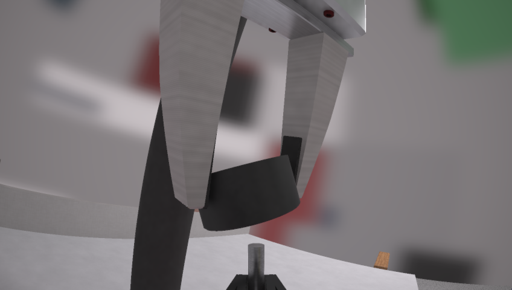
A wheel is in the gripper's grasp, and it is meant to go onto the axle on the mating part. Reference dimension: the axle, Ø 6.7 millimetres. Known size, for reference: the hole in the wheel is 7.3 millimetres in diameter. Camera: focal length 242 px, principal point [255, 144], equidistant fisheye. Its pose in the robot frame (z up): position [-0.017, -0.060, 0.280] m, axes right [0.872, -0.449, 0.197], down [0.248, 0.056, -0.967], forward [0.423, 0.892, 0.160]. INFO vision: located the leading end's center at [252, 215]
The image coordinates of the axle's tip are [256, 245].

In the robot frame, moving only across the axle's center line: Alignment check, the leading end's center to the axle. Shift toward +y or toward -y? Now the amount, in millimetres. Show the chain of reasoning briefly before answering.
Move to the right ≈ 1.6 mm, along [0.87, -0.44, 0.20]
Move further from the camera ≈ -3.8 mm, along [0.45, 0.89, 0.03]
y: 1.6 × -0.44 + -3.8 × 0.89 = -4.1 mm
Answer: 4.1 mm -y
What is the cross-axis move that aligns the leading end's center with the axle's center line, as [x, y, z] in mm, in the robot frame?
[-0.3, -4.1, 0.2]
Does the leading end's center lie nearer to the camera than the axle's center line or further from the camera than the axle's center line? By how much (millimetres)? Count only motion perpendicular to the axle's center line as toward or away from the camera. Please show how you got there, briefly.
Leading end at [252, 215], axle at [256, 245]
Gap along the axis ≈ 11.8 mm
Pushed straight on, it lands at [252, 242]
Its miss has a component of 2.4 px further from the camera
Scale that way ≈ 0.63 px/mm
Offset = 2.4 / 0.63 = 3.8 mm
Answer: 3.8 mm further
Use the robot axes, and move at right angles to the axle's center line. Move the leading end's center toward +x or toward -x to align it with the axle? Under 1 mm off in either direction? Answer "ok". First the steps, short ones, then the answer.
Move to the right ≈ 1.6 mm, along [0.87, -0.44, 0.20]
Move further from the camera ≈ -3.8 mm, along [0.45, 0.89, 0.03]
x: 1.6 × 0.87 + -3.8 × 0.45 = -0.3 mm
Answer: ok
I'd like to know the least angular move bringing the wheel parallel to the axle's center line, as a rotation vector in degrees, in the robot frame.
[6, 14, 0]
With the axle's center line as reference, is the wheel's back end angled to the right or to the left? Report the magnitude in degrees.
15° left
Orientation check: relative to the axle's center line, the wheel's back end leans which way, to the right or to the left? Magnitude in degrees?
15° left
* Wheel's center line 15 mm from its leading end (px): [242, 181]
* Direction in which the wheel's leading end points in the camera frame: [0.26, 0.96, -0.12]
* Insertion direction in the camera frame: [0.00, 0.99, -0.14]
